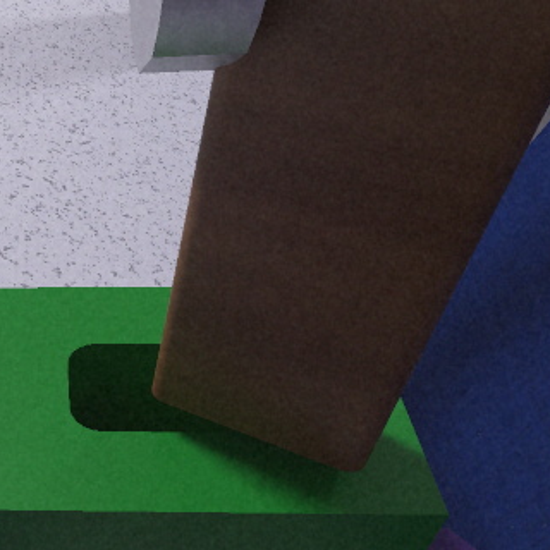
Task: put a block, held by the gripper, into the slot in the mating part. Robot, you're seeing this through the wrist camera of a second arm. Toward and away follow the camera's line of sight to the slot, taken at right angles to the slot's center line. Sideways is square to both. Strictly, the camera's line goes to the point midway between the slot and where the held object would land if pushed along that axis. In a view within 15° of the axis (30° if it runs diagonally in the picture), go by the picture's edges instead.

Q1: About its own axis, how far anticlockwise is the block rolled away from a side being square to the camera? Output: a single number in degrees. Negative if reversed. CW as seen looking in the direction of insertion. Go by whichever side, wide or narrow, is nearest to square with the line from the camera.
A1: -5
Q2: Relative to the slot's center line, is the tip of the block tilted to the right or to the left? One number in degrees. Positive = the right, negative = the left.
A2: -1
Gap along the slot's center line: 1.1 mm
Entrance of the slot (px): (182, 385)
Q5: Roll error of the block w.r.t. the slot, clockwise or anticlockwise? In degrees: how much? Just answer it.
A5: 28 degrees clockwise
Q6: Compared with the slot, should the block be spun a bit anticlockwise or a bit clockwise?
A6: anticlockwise
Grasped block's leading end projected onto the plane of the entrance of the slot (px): (258, 421)
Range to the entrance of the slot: 6.3 cm
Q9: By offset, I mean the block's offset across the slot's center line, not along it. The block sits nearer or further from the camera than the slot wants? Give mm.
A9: Nearer, 1.8 mm.
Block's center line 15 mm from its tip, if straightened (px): (319, 227)
